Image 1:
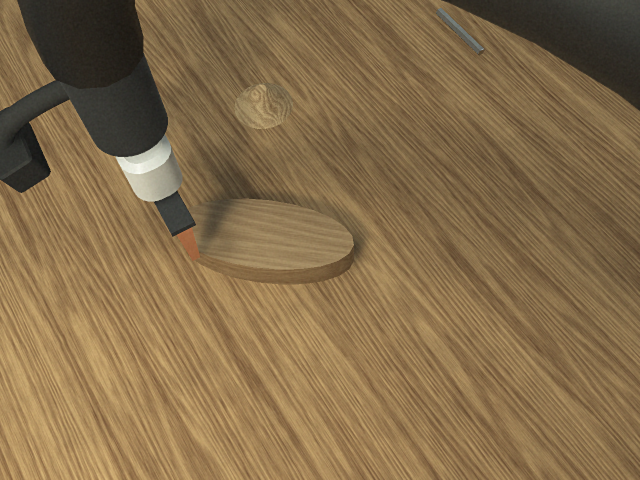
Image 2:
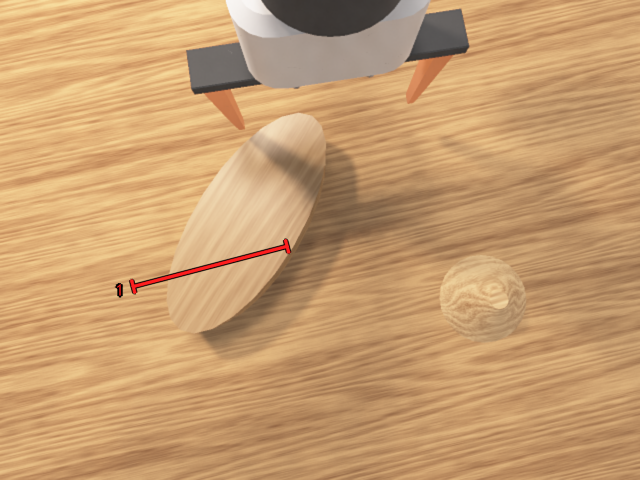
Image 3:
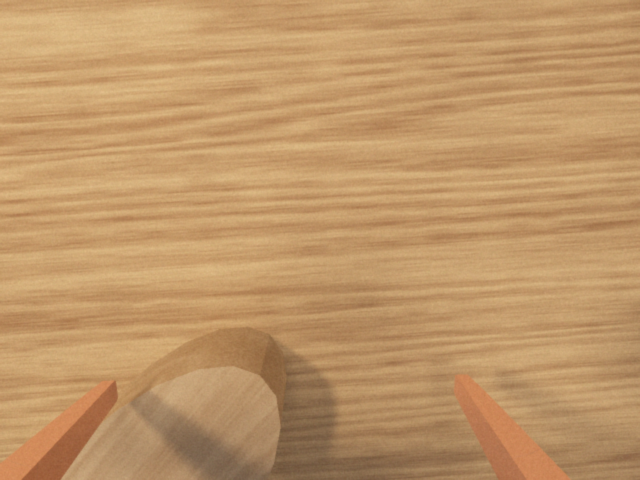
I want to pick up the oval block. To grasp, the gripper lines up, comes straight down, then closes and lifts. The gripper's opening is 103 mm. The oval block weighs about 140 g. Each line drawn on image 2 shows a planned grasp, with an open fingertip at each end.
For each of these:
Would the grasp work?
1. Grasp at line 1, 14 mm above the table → No
